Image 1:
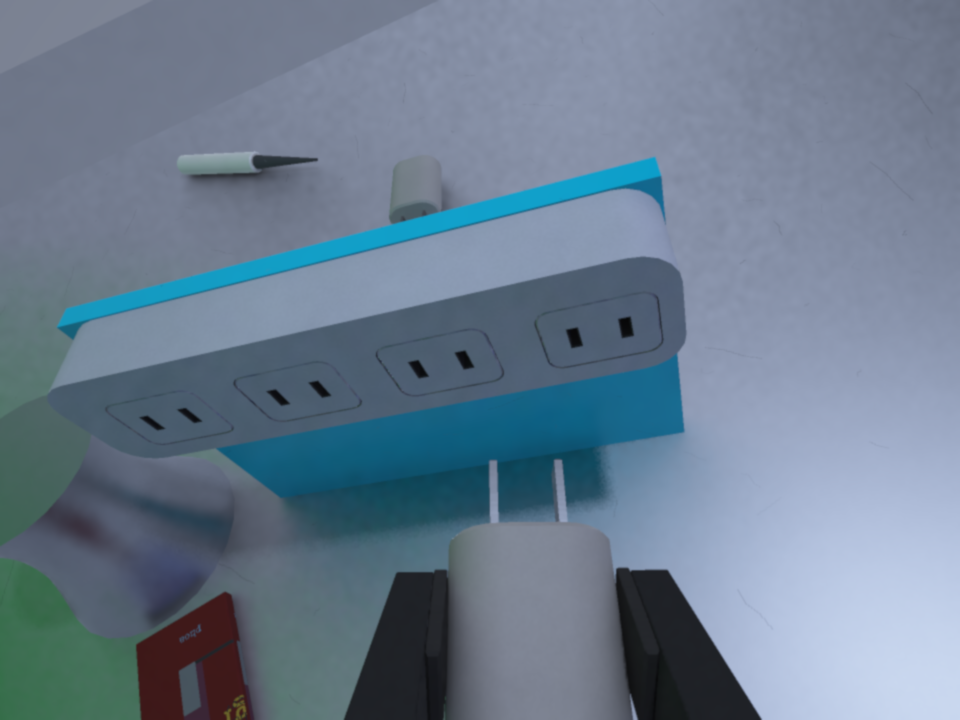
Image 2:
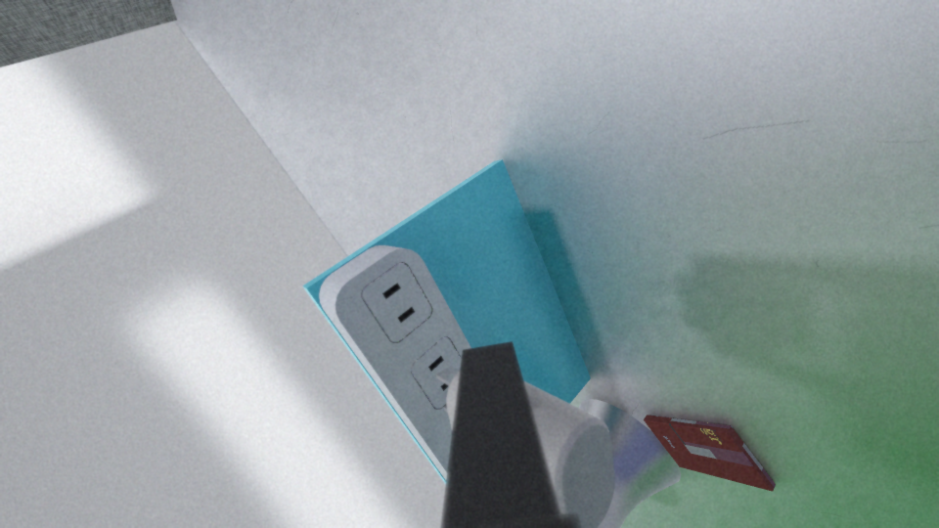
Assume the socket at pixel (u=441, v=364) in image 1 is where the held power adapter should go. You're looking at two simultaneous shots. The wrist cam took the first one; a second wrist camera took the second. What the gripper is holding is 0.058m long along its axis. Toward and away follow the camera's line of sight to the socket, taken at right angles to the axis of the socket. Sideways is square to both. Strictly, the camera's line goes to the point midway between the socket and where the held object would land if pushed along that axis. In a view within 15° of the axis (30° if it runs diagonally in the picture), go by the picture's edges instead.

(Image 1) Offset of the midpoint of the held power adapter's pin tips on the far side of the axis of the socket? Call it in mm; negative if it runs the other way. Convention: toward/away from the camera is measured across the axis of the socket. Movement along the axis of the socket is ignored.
-18
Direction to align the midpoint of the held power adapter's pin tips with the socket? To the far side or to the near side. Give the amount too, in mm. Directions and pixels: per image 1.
Far side, 18 mm
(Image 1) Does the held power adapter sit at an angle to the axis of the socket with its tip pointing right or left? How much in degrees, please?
Right, 0.9 degrees
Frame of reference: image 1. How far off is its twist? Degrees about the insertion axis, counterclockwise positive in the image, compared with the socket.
-16.3
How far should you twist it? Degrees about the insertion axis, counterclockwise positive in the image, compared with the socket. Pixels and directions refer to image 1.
+16.3
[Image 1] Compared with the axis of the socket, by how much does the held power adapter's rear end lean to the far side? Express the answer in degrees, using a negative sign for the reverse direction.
1.1
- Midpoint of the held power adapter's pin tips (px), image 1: [524, 465]
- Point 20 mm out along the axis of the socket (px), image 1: [440, 431]
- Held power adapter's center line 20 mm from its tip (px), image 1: [530, 566]
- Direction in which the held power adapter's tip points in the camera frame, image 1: [-0.01, -0.80, 0.60]
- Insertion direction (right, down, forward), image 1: [-0.02, -0.79, 0.61]
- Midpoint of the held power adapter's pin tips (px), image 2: [447, 387]
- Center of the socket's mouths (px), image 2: [442, 373]
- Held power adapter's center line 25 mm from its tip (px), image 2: [494, 418]
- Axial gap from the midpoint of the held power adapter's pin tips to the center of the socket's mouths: 39 mm
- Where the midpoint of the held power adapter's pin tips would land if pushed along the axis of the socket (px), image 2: [398, 354]
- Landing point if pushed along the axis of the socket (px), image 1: [513, 318]
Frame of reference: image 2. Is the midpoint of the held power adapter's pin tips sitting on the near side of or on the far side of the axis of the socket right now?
Near side
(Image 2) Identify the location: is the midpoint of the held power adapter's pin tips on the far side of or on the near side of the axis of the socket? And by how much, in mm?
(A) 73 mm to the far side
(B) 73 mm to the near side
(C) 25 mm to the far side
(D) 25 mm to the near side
D
